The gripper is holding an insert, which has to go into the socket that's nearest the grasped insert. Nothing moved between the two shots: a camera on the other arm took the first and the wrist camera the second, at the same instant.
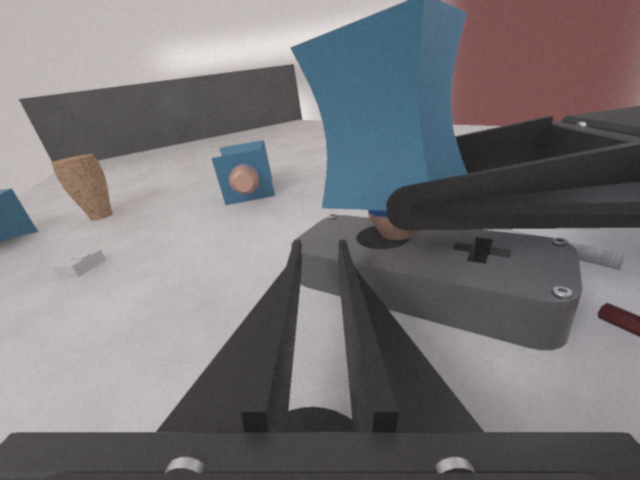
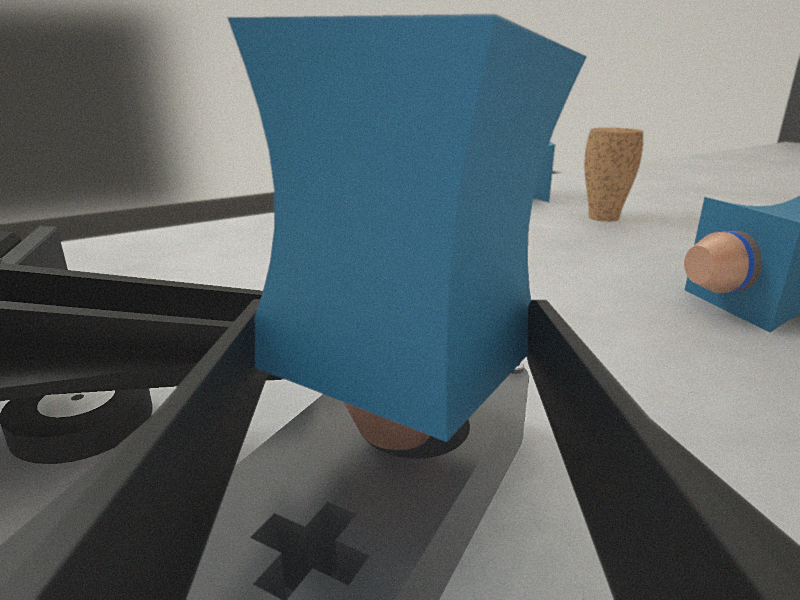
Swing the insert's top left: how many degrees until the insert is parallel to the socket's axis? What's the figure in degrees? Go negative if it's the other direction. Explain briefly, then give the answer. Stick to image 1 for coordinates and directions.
Tip at (399, 232)
50 mm back along its center line: (388, 120)
If it were straight, that would be at (395, 119)
The difference has a component of 7.4 px left
At about 2.57 px/mm, that's 7.4 / 2.57 = 2.9 mm
Its top leans asin(2.9 / 50) = 3° that way, so its tip points right
Final answer: -3

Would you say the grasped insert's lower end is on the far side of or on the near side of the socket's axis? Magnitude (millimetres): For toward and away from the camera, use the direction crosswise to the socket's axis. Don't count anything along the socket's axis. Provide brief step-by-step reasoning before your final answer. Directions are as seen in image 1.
Image 1: tip at (399, 232), socket at (383, 236)
Image 2: tip at (394, 428), socket at (415, 423)
Let g be the gap along the axis, d the offset away from image 1's camera, and s the offset to the right in image 1
s ≈ 7.7 mm
In image 1 it looks 1.2 mm out along the axis: 0.89 g + 0.45 d - 0.01 s = 1.2
In image 2 it looks -4.6 mm across the axis (right is positive): 1.0 d - 0.07 s = -4.6
Solving: g = 3.5 mm, d = -4.1 mm
Final answer: 4.1 mm to the near side

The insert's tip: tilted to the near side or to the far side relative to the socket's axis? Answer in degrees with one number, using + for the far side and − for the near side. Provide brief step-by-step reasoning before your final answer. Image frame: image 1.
If it were straight, the insert would be seen about 64° from end-on
It's seen about 67° from end-on
Its top leans 67 - 64 = 3° to the far side, so its tip points to the near side
Final answer: -3

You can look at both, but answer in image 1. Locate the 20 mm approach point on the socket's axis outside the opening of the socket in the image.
(381, 197)

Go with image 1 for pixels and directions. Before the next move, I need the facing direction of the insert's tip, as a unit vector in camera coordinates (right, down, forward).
[0.19, 0.91, 0.37]

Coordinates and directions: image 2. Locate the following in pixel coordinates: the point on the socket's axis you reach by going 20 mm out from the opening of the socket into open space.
(415, 350)

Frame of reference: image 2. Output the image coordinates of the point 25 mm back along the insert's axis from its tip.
(402, 328)

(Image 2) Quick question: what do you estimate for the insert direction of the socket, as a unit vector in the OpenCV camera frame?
[0.00, 0.92, 0.39]

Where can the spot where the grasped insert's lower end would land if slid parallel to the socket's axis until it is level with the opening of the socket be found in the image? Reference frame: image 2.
(394, 441)

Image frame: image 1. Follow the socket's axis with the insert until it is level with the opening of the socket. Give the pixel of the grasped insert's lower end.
(399, 239)
